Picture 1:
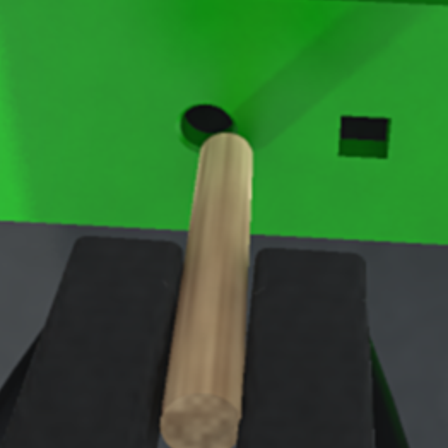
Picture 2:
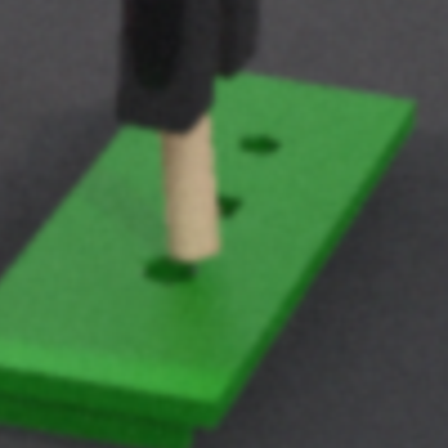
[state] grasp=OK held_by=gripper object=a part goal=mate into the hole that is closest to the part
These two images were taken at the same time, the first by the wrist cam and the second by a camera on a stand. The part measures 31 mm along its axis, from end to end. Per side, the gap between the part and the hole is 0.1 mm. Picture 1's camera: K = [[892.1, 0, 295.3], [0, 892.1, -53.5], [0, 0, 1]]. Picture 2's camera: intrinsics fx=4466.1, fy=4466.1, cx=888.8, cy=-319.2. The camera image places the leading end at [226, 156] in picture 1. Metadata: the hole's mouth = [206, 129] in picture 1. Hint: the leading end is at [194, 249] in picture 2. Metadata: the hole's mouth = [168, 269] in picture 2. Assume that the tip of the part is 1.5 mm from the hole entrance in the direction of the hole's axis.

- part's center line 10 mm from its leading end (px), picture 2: [186, 154]
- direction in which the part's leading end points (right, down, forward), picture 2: [0.03, 0.96, 0.26]
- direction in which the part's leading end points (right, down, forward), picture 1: [-0.03, -0.29, 0.96]
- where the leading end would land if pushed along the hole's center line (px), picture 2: [193, 263]
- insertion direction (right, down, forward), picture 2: [-0.09, 0.94, 0.33]

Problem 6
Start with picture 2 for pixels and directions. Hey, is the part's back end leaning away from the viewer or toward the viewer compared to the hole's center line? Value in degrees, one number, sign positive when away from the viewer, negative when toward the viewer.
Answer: 5

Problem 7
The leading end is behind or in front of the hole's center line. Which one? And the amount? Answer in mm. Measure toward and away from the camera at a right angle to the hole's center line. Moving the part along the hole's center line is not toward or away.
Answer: 1.4 mm behind

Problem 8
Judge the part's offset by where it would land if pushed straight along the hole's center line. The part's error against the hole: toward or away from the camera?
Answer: Away
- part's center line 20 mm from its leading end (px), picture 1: [212, 300]
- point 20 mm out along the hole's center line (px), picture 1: [172, 292]

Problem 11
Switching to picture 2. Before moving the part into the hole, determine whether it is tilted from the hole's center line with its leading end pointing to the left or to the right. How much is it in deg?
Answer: 7° right

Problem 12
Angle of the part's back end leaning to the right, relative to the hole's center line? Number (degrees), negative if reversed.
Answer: -7
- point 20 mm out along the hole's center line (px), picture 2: [177, 85]
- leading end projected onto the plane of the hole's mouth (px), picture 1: [227, 146]
